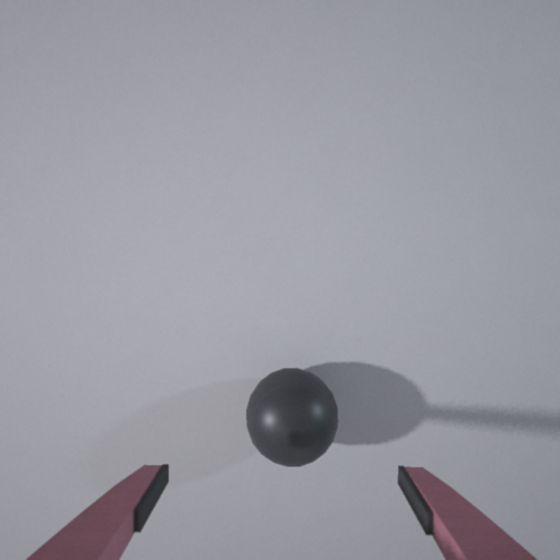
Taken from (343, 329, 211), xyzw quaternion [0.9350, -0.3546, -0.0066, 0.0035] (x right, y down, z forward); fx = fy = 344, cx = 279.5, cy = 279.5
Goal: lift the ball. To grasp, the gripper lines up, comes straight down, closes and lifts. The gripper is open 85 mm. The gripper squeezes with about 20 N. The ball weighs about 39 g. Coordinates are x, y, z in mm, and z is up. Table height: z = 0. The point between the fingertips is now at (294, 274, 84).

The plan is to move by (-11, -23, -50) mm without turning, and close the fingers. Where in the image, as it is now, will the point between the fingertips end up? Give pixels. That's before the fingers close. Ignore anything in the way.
(297, 465)

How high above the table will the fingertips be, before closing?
34 mm

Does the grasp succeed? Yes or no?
No

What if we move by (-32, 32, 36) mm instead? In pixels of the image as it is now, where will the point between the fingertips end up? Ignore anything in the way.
(115, 540)

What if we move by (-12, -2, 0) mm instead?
(262, 497)

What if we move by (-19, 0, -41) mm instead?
(254, 450)

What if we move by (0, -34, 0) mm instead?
(342, 540)

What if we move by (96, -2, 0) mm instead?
(482, 307)

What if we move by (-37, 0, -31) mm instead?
(223, 487)

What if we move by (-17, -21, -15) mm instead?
(284, 517)
